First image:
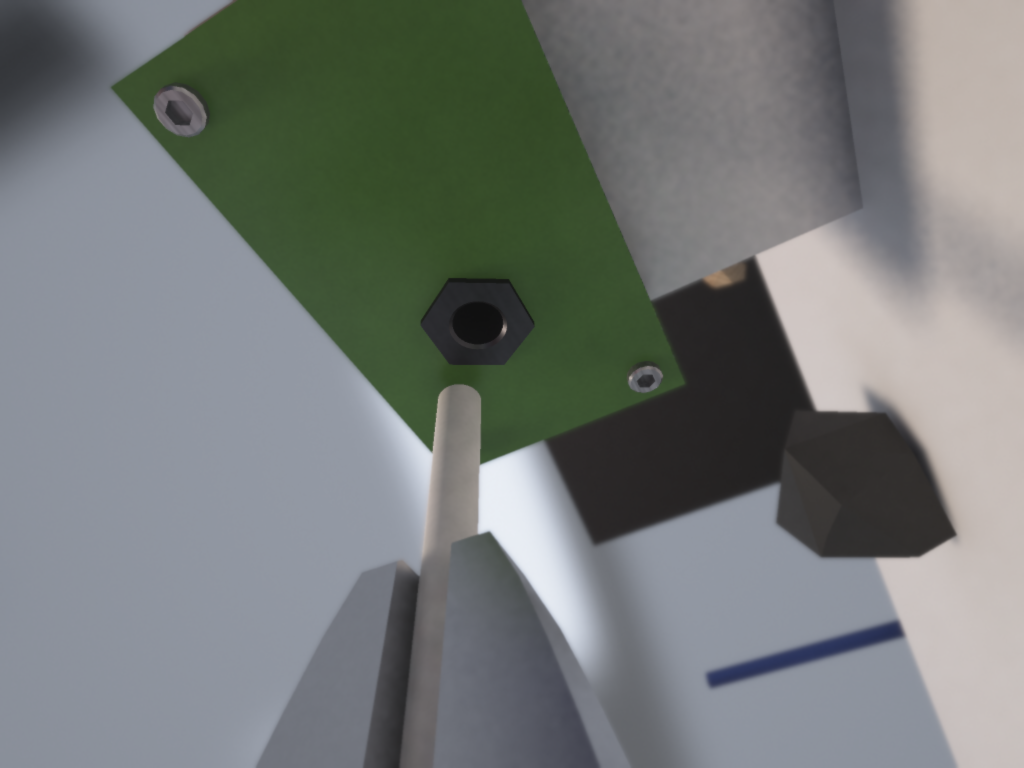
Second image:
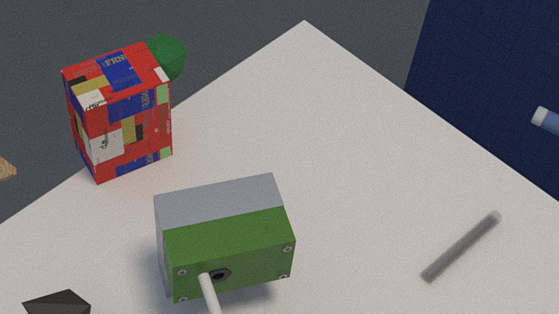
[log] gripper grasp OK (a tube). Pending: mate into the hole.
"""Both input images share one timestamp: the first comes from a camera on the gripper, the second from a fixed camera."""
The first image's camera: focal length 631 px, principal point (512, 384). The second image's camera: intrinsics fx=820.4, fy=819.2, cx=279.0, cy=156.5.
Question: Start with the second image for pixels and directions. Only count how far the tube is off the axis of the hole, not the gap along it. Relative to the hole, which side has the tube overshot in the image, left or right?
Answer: Left
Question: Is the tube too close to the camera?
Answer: Yes.
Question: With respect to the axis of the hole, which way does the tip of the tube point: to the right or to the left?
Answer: Left
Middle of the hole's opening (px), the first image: (478, 325)
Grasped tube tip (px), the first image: (459, 401)
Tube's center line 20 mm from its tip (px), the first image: (453, 496)
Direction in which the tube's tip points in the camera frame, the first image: [-0.03, -0.61, 0.79]
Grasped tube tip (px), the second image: (203, 275)
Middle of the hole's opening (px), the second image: (218, 276)
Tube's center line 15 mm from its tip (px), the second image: (210, 297)
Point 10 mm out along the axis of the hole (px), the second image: (222, 290)
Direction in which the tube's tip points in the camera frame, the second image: [-0.34, -0.76, 0.56]
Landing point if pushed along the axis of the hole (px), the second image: (202, 272)
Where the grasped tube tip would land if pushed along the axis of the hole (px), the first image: (459, 392)
